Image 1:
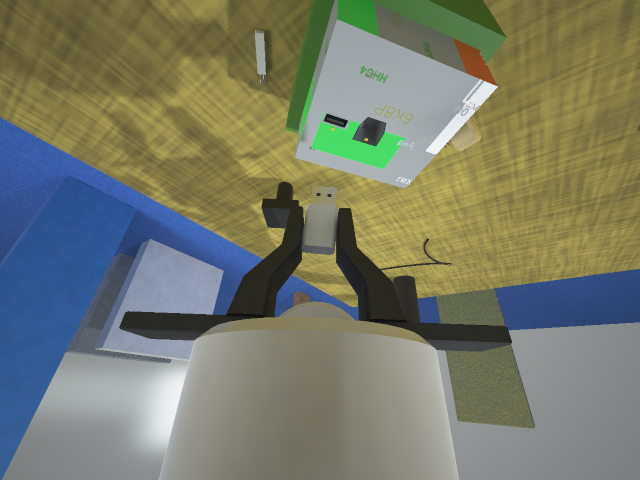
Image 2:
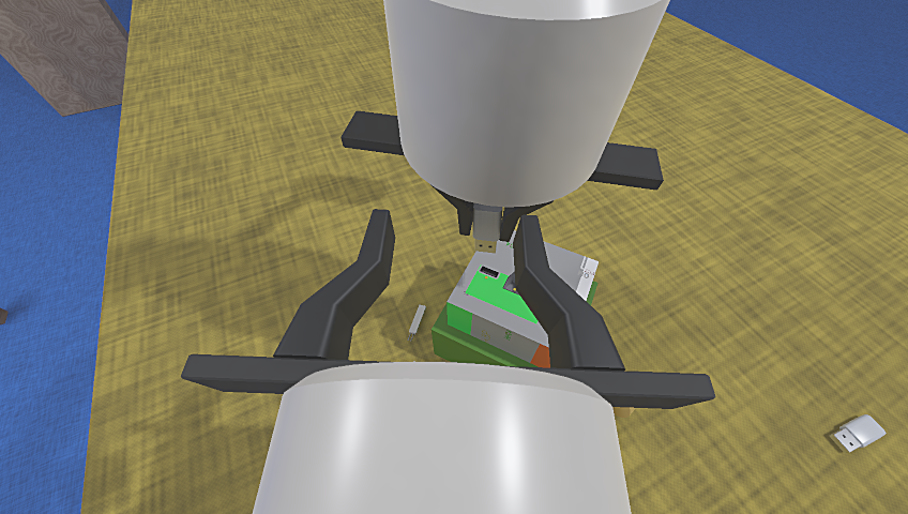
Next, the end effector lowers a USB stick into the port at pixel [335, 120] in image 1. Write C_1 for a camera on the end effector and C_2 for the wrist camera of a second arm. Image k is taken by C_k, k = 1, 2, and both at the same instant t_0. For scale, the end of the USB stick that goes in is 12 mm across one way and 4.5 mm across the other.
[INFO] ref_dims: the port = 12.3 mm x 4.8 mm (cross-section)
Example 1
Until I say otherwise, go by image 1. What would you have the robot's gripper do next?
Swing the USB stick's back end 2.4° right, pivoting on its tip. Turn it 16.4° clockwise, as seen from its back end. Shift the USB stick 0.41 cm right and 1.07 cm toward the camera. Then guide it straight in.
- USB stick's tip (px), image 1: (324, 189)
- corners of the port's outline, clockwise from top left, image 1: (326, 113), (348, 120), (344, 127), (323, 121)
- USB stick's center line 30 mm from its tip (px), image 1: (318, 240)
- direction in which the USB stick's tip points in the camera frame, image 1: [0.10, -0.85, 0.51]
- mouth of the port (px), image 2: (489, 271)
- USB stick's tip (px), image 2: (485, 249)
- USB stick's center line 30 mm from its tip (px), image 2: (487, 212)
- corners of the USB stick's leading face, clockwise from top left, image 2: (475, 245), (496, 247), (495, 253), (474, 251)
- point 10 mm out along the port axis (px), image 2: (490, 263)
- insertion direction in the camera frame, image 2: [0.00, 0.58, 0.81]
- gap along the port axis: 3.87 cm
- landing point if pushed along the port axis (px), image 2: (481, 284)
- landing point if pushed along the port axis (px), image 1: (327, 137)
